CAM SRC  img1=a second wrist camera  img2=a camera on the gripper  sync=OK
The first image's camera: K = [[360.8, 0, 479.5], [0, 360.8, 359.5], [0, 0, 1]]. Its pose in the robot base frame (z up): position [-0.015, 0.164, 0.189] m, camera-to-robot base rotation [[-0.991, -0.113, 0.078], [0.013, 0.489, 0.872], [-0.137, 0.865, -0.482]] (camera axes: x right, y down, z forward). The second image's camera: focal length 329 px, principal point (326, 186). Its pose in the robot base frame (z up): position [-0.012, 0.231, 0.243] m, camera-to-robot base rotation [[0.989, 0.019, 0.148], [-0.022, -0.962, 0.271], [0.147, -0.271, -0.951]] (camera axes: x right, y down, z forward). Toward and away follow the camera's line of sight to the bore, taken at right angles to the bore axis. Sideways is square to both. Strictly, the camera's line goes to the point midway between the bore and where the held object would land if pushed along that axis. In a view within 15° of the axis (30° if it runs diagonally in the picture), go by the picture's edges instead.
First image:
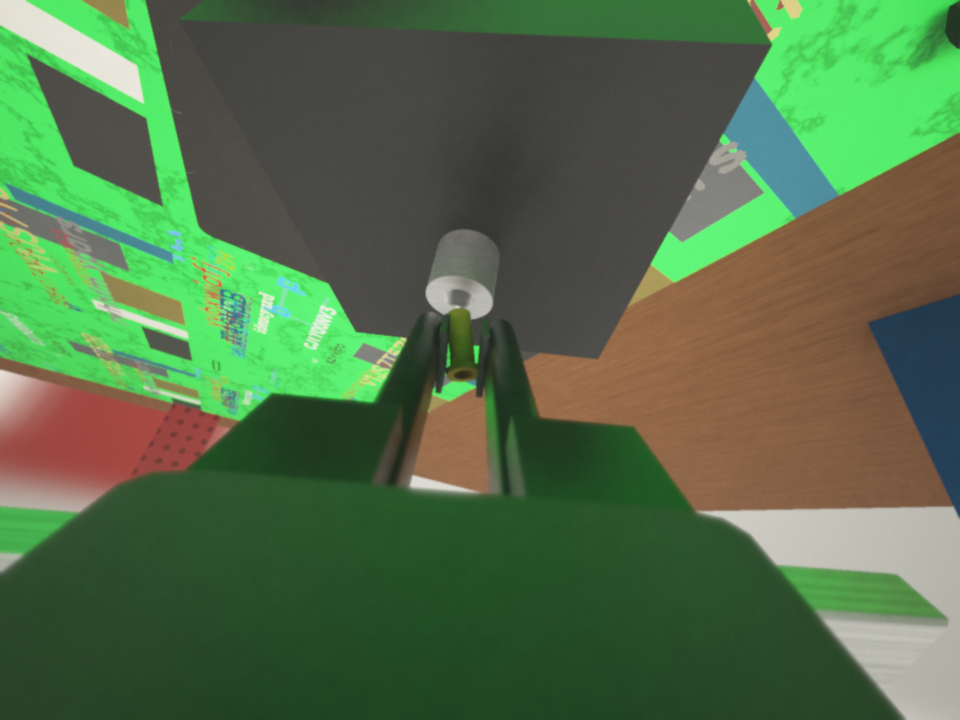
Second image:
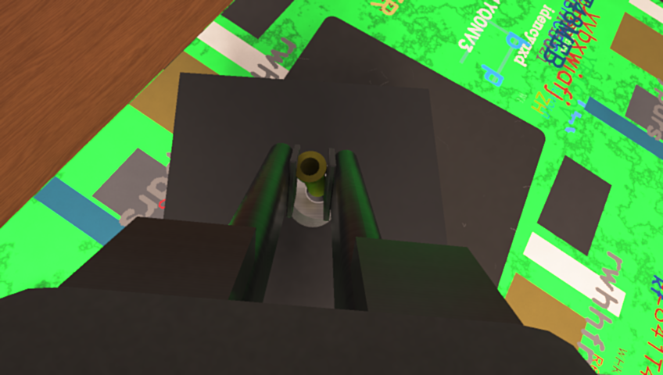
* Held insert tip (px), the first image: (458, 315)
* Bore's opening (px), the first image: (459, 299)
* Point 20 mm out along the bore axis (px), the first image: (449, 345)
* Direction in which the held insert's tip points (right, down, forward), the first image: [-0.10, -0.88, 0.46]
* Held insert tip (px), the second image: (317, 187)
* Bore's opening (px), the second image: (318, 190)
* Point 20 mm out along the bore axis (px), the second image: (324, 176)
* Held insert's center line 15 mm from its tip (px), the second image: (313, 174)
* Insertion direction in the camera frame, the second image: [-0.15, 0.27, 0.95]
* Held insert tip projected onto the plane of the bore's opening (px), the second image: (315, 191)
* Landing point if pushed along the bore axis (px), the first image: (462, 298)
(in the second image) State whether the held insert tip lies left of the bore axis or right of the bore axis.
Left
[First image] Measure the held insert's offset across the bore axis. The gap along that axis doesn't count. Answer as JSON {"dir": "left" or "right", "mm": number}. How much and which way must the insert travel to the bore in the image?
{"dir": "left", "mm": 1}
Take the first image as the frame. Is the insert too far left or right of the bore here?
right
